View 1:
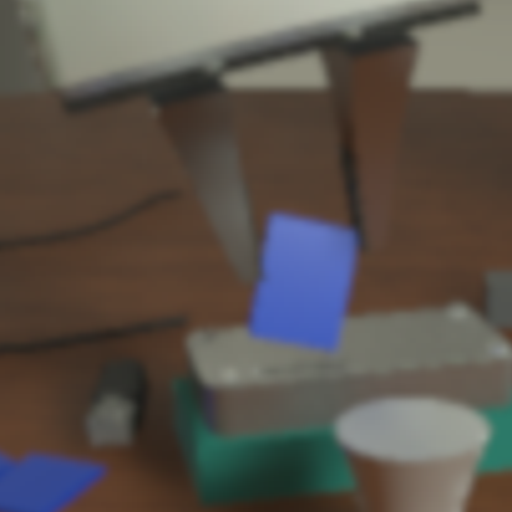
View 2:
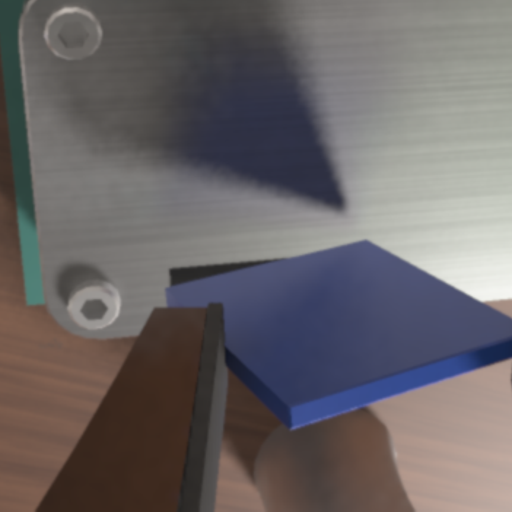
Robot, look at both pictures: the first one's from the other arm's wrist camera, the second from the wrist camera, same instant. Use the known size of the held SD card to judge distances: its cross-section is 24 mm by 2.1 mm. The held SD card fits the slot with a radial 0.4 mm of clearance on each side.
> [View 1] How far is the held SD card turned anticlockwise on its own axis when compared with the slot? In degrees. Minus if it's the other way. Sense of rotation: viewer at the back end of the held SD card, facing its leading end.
+1

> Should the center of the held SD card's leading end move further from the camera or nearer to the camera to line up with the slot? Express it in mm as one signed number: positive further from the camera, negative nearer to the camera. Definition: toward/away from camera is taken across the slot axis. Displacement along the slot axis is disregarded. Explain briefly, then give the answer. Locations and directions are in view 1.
View 1: leading end at (292, 343), slot at (301, 367)
View 2: leading end at (270, 271), slot at (277, 270)
Let g be the gap along the axis, d the offset away from view 1's camera, and s the offset to the right in view 1
s ≈ -2.4 mm
In view 1 it looks 6.4 mm out along the axis: 0.94 g + 0.35 d = 6.4
In view 2 it looks -0.2 mm out along the axis: 0.55 g - 0.76 d + 0.34 s = -0.2
Solving: g = 5.6 mm, d = 3.2 mm
Final answer: -3.2

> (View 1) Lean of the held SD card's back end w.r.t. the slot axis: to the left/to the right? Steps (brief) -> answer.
Leading end at (292, 343)
30 mm back along its center line: (313, 230)
If it were straight, that would be at (288, 232)
The difference has a component of 25.0 px to the right
At about 3.86 px/mm, that's 25.0 / 3.86 = 6.5 mm
Its back end leans asin(6.5 / 30) = 13° that way, so its leading end points to the left
Final answer: Right

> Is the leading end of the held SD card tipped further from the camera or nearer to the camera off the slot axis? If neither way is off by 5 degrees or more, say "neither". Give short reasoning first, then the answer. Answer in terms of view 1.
If it were straight, the held SD card would be seen about 70° from end-on
It's seen about 87° from end-on
Its back end leans 87 - 70 = 17° further from the camera, so its leading end points nearer to the camera
Final answer: Nearer

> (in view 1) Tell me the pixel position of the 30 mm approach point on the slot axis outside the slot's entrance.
(298, 256)

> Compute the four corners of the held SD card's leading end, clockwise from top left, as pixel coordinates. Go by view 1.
(247, 335), (333, 350), (336, 351), (249, 336)

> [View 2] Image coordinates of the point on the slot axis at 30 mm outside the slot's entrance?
(323, 447)

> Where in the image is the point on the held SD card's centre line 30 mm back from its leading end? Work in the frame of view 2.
(407, 369)

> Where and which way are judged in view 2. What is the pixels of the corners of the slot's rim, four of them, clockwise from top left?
(169, 269), (382, 250), (381, 272), (170, 291)

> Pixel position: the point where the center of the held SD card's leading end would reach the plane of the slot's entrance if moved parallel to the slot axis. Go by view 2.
(263, 244)

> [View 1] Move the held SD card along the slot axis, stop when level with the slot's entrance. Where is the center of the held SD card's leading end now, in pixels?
(292, 363)

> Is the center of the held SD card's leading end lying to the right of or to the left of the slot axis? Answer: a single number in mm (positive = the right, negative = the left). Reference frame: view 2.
-0.9

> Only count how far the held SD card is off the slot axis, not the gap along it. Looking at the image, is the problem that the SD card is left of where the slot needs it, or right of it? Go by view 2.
It's left of it.

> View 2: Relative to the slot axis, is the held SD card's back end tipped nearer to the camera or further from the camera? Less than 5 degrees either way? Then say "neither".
Nearer

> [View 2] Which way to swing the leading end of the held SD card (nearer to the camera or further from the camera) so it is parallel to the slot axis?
Nearer
